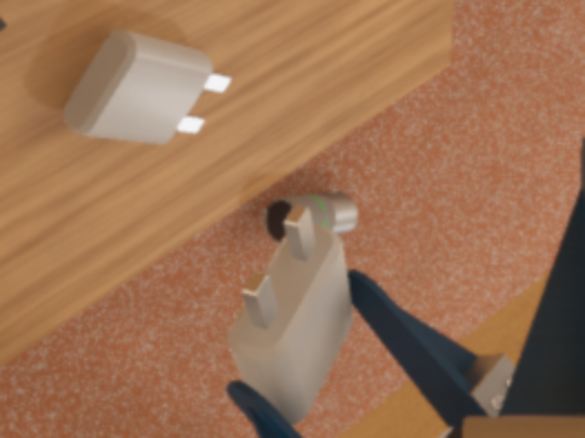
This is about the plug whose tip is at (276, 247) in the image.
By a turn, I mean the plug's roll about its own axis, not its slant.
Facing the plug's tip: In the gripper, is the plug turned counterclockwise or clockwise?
Counterclockwise
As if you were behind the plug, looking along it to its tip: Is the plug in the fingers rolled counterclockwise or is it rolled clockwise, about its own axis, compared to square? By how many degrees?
Clockwise, 18°
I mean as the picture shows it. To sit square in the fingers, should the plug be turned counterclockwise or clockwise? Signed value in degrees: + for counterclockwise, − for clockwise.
-18
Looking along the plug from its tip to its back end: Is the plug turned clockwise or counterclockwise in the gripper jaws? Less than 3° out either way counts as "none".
Counterclockwise
